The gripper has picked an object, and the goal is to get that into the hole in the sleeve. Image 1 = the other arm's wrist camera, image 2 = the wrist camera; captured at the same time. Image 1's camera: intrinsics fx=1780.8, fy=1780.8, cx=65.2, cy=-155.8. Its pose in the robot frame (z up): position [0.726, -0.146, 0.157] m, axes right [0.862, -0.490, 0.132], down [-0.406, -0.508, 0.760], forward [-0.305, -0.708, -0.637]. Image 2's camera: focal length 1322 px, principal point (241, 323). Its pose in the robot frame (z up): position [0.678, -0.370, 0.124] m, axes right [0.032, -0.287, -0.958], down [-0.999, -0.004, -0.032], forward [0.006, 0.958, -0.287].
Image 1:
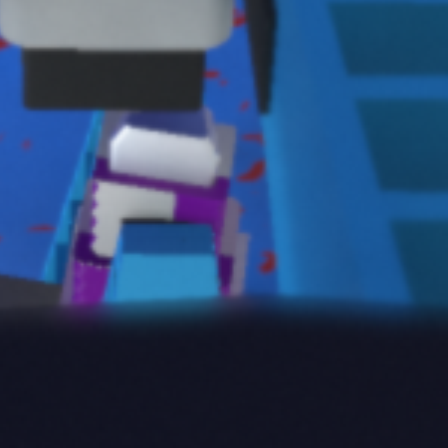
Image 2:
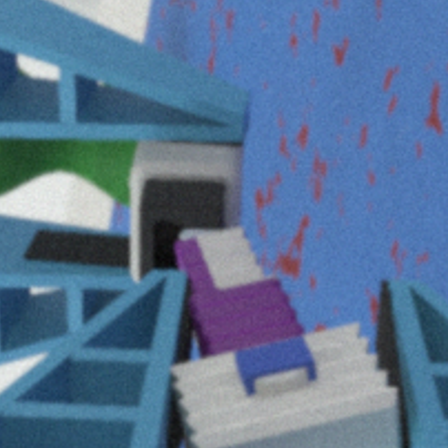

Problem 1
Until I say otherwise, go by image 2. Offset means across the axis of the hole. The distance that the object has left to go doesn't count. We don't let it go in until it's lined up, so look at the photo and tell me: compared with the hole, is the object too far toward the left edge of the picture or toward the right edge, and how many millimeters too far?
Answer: Toward the right edge, 2.4 mm
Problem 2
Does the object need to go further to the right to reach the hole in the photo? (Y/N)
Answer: N
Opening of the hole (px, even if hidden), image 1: (111, 71)
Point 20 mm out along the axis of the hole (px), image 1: (105, 273)
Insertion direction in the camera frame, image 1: [0.01, -0.82, -0.57]
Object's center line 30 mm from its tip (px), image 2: (281, 437)
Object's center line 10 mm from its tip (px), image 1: (162, 185)
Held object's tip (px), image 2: (205, 254)
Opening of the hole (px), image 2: (180, 260)
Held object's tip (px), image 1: (169, 113)
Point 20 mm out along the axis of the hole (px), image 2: (164, 367)
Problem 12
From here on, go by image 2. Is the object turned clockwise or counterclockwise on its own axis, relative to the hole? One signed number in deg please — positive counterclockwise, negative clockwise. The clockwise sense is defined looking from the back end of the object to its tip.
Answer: +10
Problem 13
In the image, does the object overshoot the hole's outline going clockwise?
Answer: No.
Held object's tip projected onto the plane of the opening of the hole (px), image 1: (172, 44)
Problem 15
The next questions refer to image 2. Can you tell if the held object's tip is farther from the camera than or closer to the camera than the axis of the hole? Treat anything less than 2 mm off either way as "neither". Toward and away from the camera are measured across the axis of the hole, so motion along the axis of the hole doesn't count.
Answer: Closer
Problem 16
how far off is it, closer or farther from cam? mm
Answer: closer, 4.5 mm
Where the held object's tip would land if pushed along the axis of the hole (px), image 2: (209, 223)
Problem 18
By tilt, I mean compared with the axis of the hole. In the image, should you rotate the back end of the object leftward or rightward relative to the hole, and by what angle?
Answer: Leftward, 14°
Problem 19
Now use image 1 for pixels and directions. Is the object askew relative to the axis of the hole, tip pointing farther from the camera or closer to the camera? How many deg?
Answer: Closer, 14°
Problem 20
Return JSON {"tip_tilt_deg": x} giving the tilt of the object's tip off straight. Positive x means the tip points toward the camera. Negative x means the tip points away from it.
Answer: {"tip_tilt_deg": 14}
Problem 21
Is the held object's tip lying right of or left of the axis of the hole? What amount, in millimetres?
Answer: Right, 4.1 mm
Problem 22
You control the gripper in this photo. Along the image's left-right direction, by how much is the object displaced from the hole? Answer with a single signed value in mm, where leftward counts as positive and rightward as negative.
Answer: -4.1 mm
